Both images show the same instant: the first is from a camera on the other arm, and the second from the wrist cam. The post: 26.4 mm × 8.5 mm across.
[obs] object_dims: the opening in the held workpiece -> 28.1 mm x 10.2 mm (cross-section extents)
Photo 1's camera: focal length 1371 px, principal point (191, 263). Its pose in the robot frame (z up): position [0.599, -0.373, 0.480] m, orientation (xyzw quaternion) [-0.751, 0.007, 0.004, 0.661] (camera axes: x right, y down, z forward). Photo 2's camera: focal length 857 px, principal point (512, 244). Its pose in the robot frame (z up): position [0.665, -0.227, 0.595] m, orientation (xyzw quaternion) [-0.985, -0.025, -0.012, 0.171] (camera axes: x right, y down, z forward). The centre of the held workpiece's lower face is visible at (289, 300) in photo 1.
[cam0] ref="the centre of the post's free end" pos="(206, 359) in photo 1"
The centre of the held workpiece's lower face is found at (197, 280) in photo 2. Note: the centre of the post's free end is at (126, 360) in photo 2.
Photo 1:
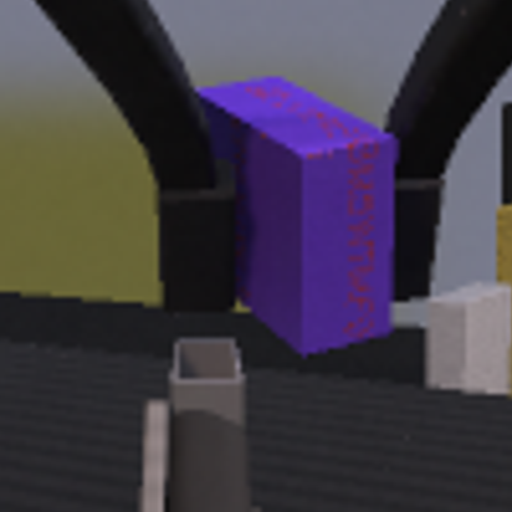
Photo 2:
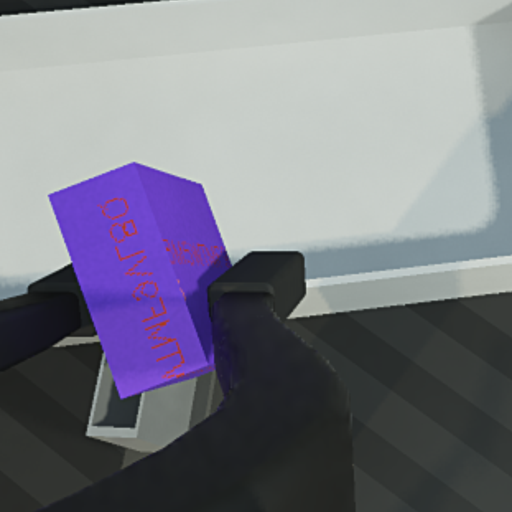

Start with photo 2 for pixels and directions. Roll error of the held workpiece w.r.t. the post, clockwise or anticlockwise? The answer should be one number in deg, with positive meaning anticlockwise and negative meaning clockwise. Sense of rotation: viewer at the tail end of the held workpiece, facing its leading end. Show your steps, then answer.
Across its leading end, its midline runs from (167, 198) to (228, 364)
Matched to the post, that would run from (203, 192) to (191, 370)
So it's rolled about 24° anticlockwise
So: 24
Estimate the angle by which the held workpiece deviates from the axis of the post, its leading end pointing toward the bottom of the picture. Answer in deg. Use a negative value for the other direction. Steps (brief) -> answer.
Leading end at (197, 280)
20 mm back along its center line: (149, 279)
If it were straight, that would be at (157, 241)
The difference has a component of 36.6 px toward the bottom of the picture
At about 6.31 px/mm, that's 36.6 / 6.31 = 5.8 mm
Its tail end leans asin(5.8 / 20) = 17° that way, so its leading end points toward the top of the picture
So: -17
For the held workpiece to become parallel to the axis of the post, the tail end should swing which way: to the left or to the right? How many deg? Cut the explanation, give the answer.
Right, 2°
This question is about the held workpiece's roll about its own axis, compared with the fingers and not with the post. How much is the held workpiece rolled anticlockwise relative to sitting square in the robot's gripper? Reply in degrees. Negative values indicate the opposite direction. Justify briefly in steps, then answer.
Across its leading end, its midline runs from (167, 198) to (228, 364)
Square in the fingers, that would run from (199, 192) to (196, 370)
So it's rolled about 21° anticlockwise
So: 21
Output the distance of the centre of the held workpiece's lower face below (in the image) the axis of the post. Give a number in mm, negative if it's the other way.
-12.9
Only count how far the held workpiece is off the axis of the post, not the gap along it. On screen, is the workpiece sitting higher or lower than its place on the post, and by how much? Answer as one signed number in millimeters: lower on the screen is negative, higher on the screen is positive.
+12.9 mm
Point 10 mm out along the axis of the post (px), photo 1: (204, 283)
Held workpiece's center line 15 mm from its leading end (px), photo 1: (289, 200)
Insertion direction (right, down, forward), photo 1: [0.02, 0.99, 0.13]
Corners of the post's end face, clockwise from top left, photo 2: (117, 286), (164, 288), (136, 438), (86, 435)
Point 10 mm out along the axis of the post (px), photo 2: (102, 347)
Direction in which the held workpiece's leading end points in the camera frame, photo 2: [0.00, 0.05, 1.00]
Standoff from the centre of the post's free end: 5.5 mm
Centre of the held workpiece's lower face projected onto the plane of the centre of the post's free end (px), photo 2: (207, 290)
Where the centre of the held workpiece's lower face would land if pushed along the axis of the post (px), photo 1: (289, 339)
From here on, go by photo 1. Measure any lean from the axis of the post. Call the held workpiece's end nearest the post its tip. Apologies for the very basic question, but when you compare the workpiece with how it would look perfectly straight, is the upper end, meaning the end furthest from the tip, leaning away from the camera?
No
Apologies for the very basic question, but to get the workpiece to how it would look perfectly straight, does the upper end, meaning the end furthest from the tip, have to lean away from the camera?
Yes
